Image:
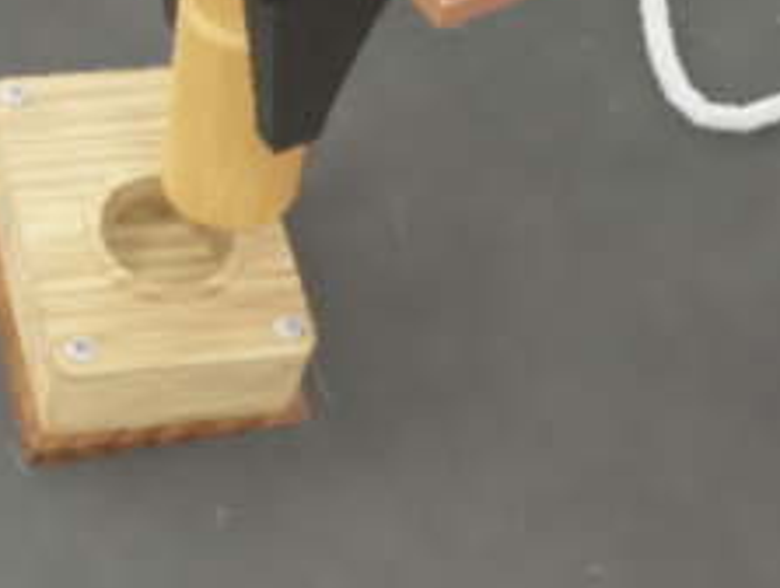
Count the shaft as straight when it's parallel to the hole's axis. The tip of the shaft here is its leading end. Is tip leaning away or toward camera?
toward
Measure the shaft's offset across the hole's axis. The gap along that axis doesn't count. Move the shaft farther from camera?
No
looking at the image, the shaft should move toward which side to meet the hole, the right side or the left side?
the left side
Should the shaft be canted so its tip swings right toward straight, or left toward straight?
Left
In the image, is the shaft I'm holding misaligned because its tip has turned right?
Yes
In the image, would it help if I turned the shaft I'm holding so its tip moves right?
No
